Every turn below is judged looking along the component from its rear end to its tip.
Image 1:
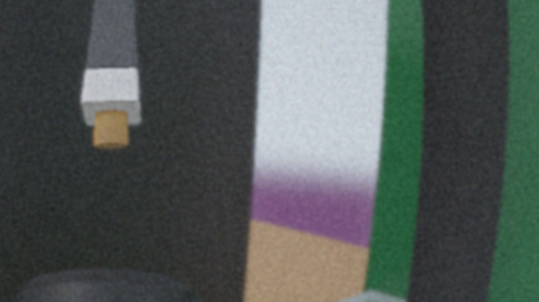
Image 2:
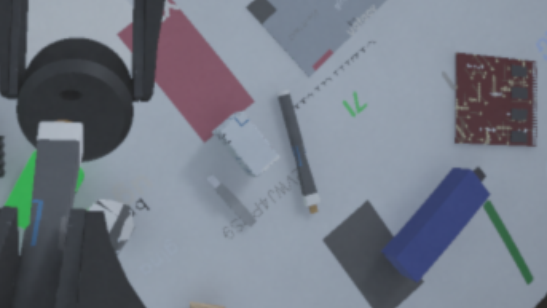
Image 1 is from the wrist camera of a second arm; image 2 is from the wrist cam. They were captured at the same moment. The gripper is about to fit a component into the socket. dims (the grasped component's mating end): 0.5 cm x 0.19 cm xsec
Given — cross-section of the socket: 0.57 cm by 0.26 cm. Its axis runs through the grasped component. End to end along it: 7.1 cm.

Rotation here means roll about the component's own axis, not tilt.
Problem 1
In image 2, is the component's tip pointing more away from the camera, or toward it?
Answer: Away
